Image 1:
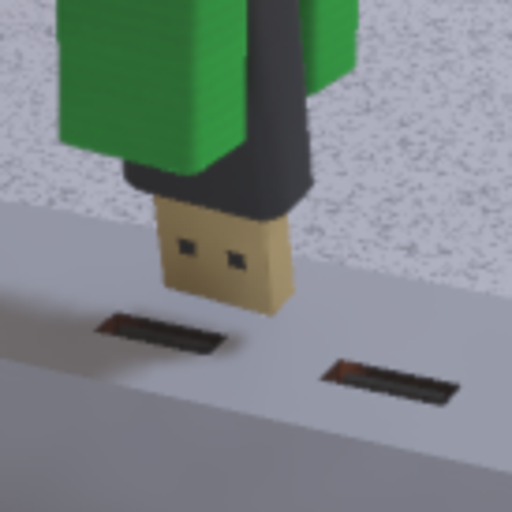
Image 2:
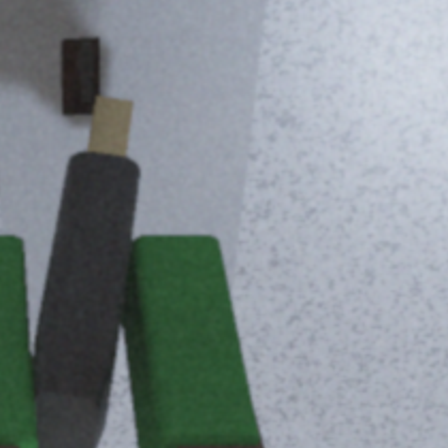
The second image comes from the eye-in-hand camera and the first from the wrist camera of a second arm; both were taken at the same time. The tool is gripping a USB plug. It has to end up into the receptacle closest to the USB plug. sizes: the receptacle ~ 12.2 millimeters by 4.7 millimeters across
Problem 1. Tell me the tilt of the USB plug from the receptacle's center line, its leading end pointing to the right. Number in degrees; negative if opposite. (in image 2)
11
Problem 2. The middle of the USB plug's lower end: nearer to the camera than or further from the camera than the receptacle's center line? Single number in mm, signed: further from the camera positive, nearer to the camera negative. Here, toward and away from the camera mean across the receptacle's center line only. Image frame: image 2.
5.9
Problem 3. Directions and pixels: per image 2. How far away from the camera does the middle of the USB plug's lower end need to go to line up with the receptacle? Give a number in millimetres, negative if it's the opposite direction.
-5.9
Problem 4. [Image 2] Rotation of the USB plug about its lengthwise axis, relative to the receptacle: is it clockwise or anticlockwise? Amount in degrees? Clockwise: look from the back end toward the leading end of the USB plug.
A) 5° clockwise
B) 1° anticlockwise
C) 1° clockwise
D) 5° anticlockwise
A
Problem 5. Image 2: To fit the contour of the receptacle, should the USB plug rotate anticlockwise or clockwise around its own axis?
Anticlockwise
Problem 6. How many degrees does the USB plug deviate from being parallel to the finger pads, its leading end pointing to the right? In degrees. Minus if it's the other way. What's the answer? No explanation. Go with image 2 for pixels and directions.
12
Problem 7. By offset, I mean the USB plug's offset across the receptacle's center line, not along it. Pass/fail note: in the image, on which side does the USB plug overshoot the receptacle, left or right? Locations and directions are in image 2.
Right
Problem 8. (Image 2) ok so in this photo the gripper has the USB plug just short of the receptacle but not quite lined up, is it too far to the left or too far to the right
too far to the right
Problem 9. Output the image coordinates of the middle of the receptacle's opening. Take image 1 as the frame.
(161, 333)
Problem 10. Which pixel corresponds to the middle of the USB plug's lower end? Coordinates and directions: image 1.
(229, 290)
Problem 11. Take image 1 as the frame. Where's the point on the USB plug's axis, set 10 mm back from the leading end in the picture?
(219, 202)
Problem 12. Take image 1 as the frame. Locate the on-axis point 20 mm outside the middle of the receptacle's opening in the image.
(158, 136)
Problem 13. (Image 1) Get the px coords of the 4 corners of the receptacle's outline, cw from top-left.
(92, 331), (115, 311), (230, 335), (208, 356)
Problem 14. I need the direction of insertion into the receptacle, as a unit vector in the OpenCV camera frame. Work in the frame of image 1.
[0.01, 0.96, 0.29]
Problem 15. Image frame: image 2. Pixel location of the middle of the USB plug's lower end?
(110, 133)
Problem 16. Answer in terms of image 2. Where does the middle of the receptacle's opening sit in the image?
(80, 77)
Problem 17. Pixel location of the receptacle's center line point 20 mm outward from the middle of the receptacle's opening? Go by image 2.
(94, 194)
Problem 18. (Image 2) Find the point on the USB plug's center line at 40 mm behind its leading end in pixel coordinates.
(67, 403)
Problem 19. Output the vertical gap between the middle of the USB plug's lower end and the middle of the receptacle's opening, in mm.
4.2 mm
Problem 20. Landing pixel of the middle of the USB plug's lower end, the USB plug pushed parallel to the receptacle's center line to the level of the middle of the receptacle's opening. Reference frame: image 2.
(107, 110)
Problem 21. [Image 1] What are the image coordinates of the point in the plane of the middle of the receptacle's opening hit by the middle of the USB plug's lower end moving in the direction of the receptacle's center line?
(229, 330)
